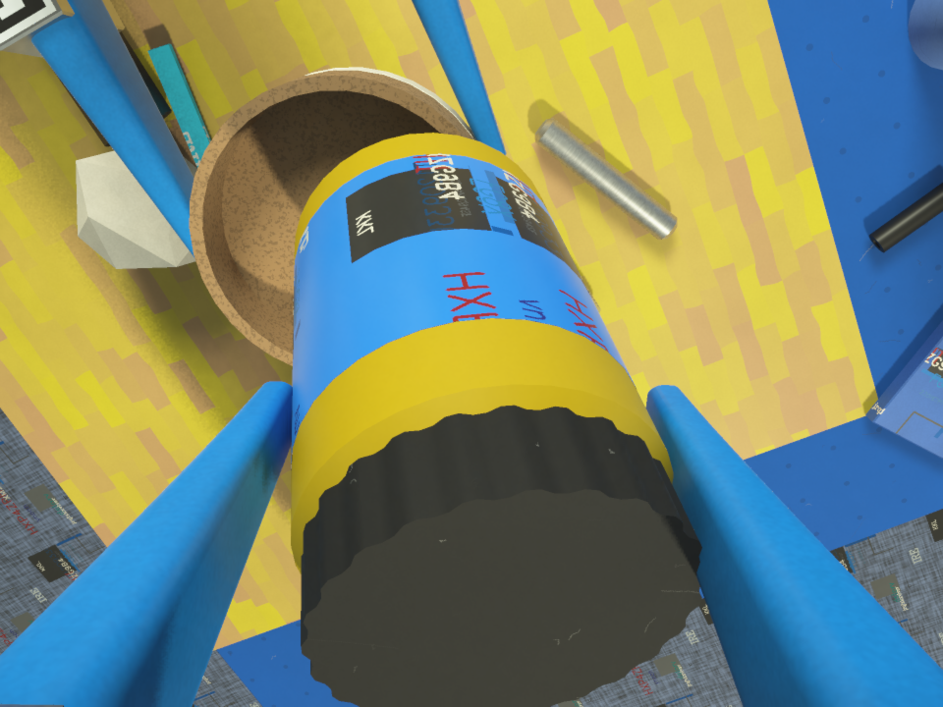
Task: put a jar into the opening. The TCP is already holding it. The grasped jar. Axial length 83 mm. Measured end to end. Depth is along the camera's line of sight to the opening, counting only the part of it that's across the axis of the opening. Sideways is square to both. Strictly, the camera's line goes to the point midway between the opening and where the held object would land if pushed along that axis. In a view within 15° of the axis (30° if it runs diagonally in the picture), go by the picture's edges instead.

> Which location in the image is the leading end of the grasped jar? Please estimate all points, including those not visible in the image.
(423, 249)

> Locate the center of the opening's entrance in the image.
(345, 239)

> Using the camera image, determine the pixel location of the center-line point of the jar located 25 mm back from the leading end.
(441, 325)

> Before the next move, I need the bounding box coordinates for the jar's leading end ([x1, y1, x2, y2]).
[305, 139, 537, 340]

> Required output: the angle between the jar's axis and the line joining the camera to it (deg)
32

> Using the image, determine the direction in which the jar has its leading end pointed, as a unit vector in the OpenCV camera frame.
[-0.17, -0.63, 0.76]

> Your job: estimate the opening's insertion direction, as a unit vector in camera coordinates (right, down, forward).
[0.00, -0.41, 0.91]

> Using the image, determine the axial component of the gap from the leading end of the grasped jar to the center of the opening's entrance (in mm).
7.9

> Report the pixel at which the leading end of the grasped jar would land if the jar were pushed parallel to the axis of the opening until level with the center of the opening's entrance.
(426, 238)

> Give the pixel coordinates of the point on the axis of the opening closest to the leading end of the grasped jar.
(339, 250)

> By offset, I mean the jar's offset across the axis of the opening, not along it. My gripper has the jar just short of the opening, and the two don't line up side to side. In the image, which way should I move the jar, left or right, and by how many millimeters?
Left, 15.4 mm

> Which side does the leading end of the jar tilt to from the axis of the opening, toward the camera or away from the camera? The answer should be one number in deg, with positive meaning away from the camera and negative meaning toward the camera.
-11

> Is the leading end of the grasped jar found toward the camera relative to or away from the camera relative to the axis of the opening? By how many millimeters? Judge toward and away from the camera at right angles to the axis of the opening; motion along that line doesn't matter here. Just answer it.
6.8 mm toward
